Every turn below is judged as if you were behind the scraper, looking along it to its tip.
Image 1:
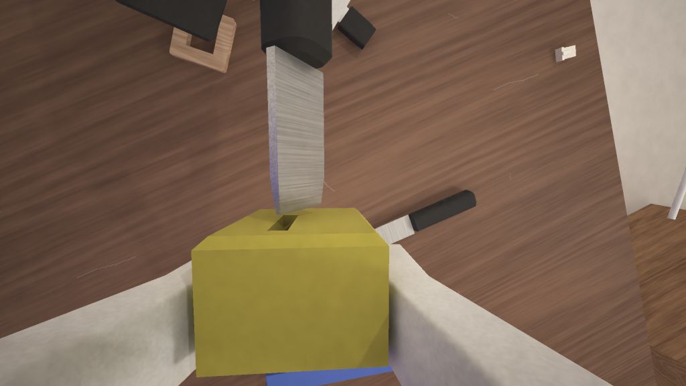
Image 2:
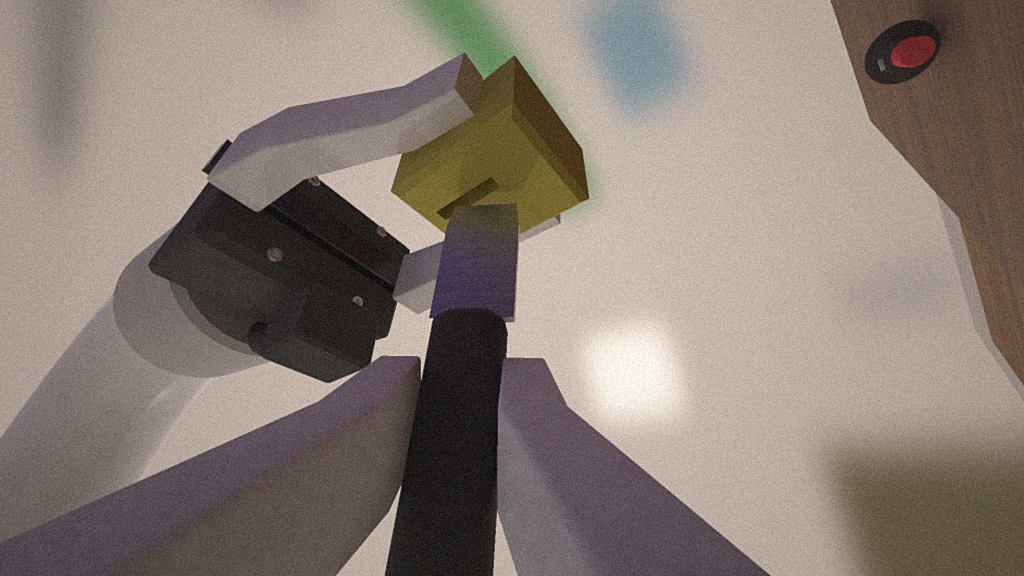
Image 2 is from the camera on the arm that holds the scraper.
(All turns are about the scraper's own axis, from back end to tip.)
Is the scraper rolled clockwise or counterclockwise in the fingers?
Counterclockwise
